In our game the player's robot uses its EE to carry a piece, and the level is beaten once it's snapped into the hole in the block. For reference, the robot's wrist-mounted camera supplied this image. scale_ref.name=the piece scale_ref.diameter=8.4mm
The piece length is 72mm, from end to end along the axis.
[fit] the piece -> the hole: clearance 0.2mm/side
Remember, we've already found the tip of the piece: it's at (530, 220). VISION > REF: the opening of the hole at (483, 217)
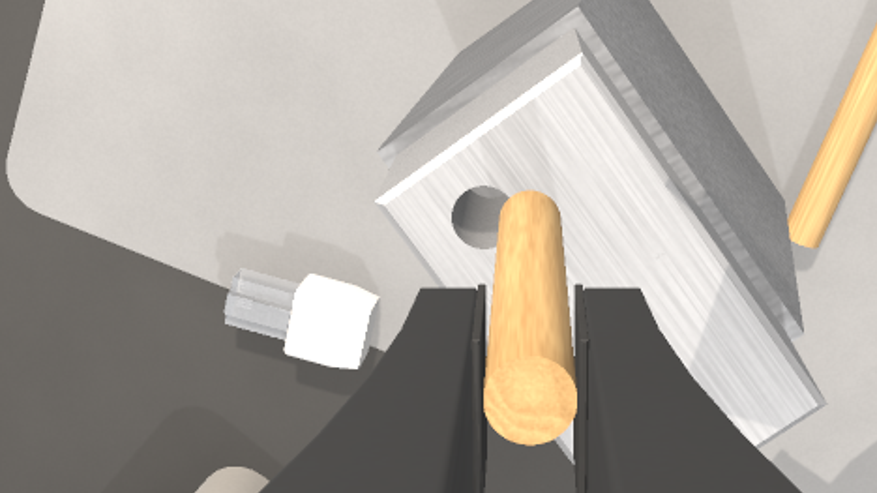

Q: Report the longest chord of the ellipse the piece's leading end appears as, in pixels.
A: 62

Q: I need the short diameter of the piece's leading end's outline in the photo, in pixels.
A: 60

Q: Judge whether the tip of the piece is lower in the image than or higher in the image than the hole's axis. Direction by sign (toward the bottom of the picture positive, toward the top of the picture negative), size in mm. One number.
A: 0.0

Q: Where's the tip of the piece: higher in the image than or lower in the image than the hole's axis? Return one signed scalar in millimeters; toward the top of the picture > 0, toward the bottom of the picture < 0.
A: 0.0

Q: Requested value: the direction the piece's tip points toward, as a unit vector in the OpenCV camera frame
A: [0.00, -0.29, 0.96]

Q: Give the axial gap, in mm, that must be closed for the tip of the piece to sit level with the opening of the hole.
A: Can't tell exactly when looking along the axis: about 0 to 8 mm. A side view would help.

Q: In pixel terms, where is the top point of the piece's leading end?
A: (530, 190)

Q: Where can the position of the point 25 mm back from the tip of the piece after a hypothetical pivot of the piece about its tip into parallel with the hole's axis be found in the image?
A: (530, 266)

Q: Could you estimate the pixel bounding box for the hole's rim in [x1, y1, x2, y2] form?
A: [451, 185, 516, 249]

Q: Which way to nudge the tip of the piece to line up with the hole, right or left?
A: left

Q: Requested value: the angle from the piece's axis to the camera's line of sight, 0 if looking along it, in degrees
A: 13

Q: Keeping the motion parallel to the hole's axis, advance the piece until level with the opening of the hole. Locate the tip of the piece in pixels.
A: (530, 217)

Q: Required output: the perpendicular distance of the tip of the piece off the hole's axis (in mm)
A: 6.3
